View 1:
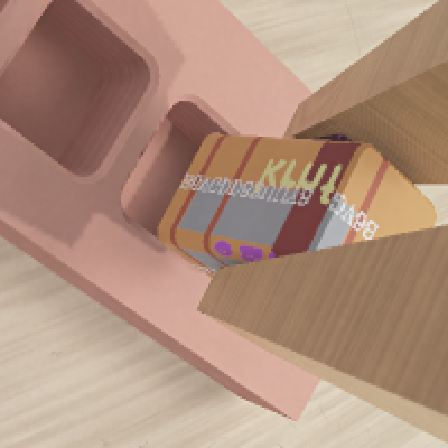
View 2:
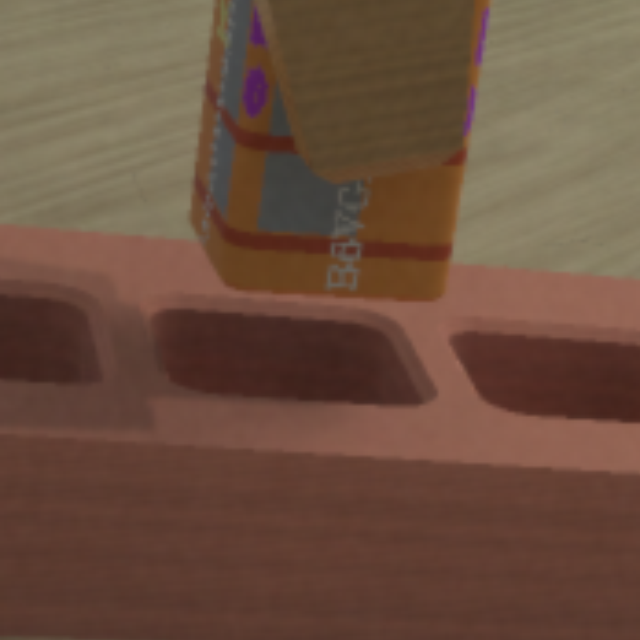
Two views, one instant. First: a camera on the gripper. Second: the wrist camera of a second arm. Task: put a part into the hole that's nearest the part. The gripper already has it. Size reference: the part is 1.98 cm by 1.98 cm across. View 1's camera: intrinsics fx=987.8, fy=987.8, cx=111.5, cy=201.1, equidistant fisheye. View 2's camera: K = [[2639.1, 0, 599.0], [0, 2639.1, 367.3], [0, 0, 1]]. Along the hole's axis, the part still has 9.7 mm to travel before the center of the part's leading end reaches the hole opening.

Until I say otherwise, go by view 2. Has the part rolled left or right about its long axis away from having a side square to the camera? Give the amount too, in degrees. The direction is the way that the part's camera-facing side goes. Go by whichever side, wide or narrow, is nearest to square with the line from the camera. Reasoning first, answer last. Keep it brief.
Across its tip, its midline runs from (209, 255) to (416, 268)
Square to the camera, that would run from (208, 247) to (419, 276)
So it's rolled about 14° right
Final answer: 14° right
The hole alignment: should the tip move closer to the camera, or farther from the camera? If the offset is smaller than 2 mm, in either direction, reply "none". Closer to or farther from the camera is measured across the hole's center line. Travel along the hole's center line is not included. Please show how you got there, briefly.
View 2: tip at (314, 261), hole at (286, 348)
View 1: tip at (221, 212), hole at (195, 184)
Let g be the gap along the axis, d the offset away from view 2's camera, and s the offset to the right in view 2
s ≈ 1.3 mm
In view 2 it looks 7.8 mm out along the axis: 0.94 g + 0.35 d = 7.8
In view 1 it looks 3.8 mm across the axis (down is positive): -0.8 d + 0.61 s = 3.8
Solving: g = 9.7 mm, d = -3.8 mm
Final answer: farther
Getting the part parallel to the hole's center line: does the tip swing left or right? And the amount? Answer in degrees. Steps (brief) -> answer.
Tip at (314, 261)
10 mm back along its center line: (329, 151)
If it were straight, that would be at (331, 152)
The difference has a component of 1.8 px left
At about 11.7 px/mm, that's 1.8 / 11.7 = 0.2 mm
Its tail end leans asin(0.2 / 10) = 1° that way, so its tip points right
Final answer: 1° left
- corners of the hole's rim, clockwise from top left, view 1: (184, 91), (267, 165), (206, 273), (116, 205)
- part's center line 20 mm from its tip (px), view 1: (305, 226)
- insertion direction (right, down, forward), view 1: [-0.52, -0.11, 0.85]
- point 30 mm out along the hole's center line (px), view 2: (334, 24)
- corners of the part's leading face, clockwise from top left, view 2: (192, 221), (392, 235), (441, 303), (228, 290)
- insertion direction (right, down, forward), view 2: [-0.18, 0.93, 0.33]
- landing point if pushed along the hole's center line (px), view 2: (298, 364)
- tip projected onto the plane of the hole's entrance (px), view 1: (186, 205)
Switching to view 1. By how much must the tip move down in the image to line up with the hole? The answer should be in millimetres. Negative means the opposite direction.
-3.8
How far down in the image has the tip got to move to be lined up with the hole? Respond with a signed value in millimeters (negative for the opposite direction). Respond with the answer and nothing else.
-3.8
